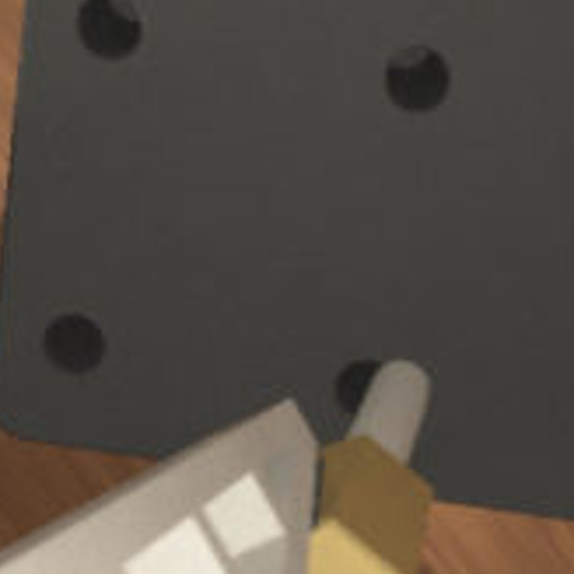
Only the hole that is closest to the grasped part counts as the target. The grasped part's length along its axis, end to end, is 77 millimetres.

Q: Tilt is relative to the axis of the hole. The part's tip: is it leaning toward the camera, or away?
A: away

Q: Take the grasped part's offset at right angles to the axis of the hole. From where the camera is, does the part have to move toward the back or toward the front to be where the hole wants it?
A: back

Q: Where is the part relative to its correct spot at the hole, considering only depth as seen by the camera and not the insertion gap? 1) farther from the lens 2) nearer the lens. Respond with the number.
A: 2

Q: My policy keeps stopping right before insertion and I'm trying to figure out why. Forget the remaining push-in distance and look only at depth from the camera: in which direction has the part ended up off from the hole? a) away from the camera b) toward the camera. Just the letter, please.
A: b

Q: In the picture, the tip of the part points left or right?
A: right

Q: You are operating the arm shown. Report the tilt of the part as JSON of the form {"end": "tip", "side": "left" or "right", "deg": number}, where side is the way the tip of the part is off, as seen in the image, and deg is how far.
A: {"end": "tip", "side": "right", "deg": 7}

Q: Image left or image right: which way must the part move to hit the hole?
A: Image left

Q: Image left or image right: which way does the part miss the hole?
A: Image right
